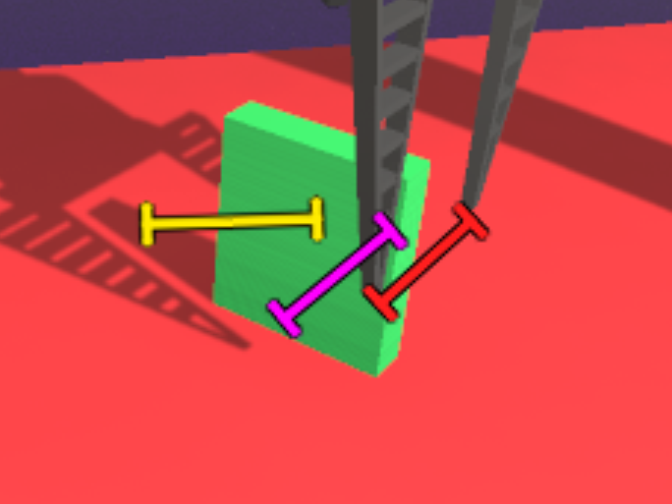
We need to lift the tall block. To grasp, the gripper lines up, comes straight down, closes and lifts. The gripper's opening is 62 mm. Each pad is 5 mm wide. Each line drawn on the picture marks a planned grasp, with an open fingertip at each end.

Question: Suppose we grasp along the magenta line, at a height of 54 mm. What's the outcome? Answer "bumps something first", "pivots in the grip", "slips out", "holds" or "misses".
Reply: bumps something first
